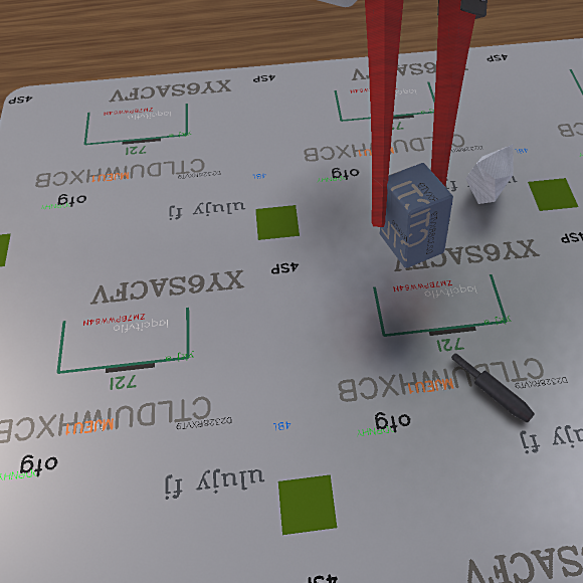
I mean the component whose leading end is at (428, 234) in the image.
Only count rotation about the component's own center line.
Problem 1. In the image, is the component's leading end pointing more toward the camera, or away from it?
Toward

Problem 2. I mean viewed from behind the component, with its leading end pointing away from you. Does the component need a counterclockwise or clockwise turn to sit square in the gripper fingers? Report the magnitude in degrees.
28 degrees counterclockwise

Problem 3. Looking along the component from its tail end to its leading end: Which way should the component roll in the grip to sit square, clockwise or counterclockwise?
Counterclockwise
